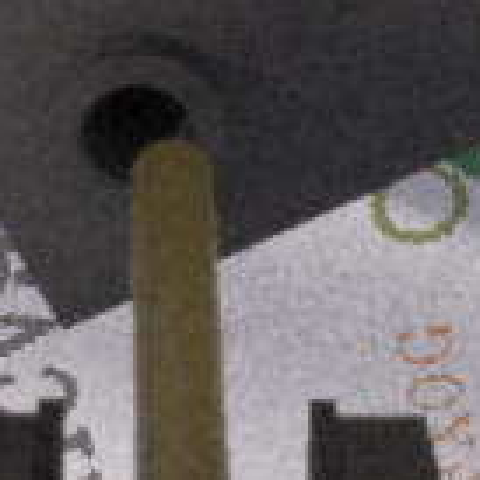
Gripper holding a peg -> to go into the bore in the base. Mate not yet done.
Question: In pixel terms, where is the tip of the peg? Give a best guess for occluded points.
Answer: [171, 172]
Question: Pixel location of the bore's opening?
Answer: [137, 137]
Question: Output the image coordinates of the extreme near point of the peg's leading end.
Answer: [171, 143]
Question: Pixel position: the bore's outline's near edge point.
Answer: [136, 88]
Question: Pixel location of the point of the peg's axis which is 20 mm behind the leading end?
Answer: [177, 336]
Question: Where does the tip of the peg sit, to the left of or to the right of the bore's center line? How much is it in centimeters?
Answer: 0.2 cm right
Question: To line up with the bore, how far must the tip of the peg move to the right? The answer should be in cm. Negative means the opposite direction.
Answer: -0.2
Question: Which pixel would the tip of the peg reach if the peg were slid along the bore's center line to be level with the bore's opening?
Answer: [170, 123]
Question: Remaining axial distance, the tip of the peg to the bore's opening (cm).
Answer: 0.7 cm
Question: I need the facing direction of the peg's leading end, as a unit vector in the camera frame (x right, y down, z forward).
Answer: [0.02, -0.45, 0.90]
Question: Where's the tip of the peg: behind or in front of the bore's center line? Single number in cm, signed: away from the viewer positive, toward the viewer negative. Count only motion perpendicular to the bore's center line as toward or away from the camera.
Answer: -0.1
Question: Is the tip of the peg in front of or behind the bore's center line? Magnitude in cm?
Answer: 0.1 cm in front
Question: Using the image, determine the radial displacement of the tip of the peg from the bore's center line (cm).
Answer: 0.2
